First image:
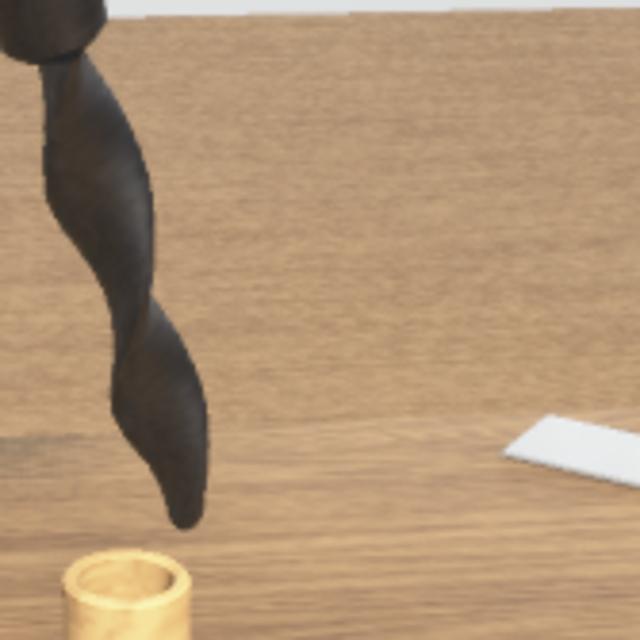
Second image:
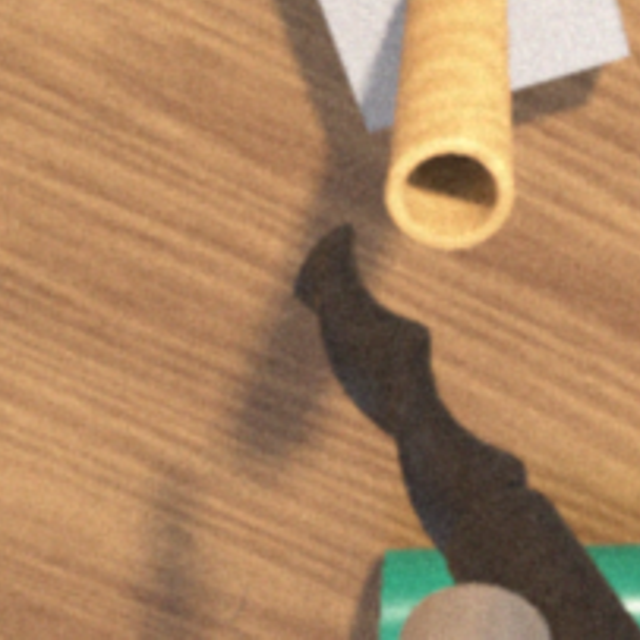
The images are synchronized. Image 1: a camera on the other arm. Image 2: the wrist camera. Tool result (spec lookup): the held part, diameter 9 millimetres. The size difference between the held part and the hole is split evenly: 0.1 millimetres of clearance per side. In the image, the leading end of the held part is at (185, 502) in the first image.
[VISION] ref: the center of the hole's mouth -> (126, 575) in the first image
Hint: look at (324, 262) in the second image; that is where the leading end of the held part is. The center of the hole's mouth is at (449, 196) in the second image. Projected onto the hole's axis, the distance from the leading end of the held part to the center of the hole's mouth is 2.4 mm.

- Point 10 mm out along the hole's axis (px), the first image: (126, 476)
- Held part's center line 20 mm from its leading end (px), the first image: (137, 331)
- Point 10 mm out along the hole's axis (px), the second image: (447, 248)
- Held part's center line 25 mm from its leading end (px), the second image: (406, 389)
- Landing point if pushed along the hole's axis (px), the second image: (327, 249)
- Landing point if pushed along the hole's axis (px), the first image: (184, 524)

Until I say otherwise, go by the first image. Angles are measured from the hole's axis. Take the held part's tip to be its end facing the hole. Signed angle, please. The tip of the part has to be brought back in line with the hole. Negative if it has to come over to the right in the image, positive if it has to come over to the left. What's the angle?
14.0°

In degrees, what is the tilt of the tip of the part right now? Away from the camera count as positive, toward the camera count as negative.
+15.1°

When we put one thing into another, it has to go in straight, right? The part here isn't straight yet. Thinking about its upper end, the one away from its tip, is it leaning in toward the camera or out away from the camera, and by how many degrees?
In toward the camera, 15.1 degrees.

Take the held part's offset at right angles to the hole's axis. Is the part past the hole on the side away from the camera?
Yes

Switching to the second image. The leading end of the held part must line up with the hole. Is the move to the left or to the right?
Right

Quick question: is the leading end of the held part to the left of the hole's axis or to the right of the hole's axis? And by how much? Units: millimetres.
11.2 mm left
